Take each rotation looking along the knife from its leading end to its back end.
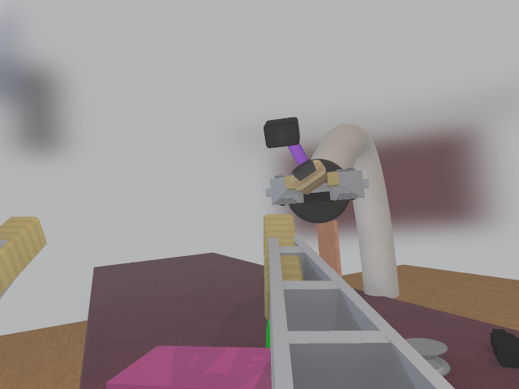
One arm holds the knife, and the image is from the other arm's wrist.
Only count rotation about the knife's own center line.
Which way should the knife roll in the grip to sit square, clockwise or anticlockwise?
Clockwise

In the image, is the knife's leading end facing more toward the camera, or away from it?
Toward
